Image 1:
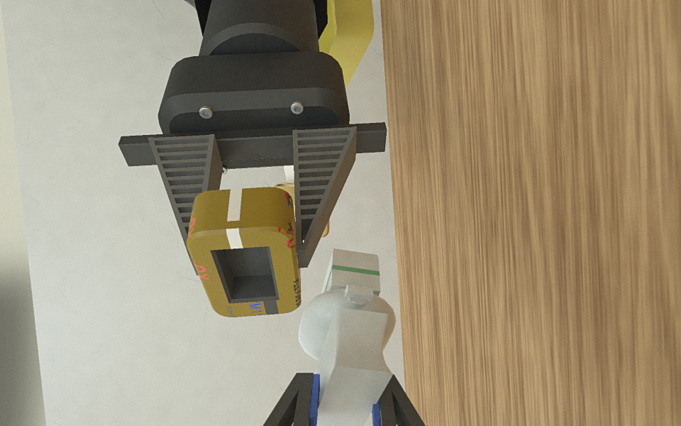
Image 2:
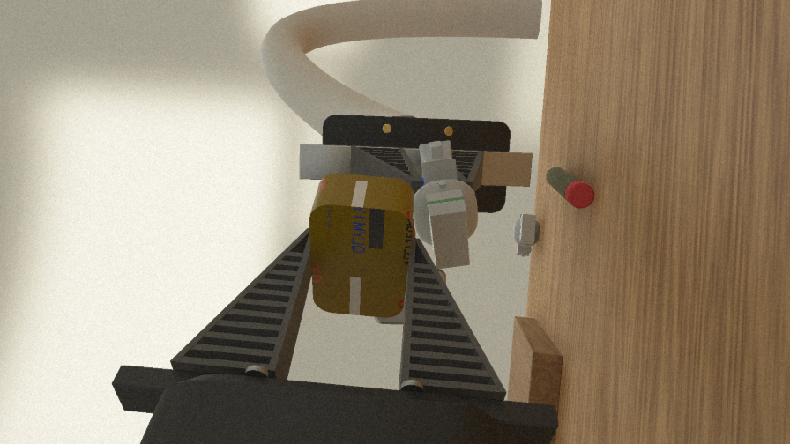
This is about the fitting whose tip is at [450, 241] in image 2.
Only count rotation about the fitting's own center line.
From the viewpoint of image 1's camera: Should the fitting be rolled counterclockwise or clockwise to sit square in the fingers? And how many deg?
counterclockwise, 11 deg
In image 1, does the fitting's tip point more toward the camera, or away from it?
away
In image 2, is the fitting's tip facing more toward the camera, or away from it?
toward
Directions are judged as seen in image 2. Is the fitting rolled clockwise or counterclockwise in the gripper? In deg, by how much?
counterclockwise, 11 deg
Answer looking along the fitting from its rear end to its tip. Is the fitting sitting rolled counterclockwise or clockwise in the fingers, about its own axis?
clockwise
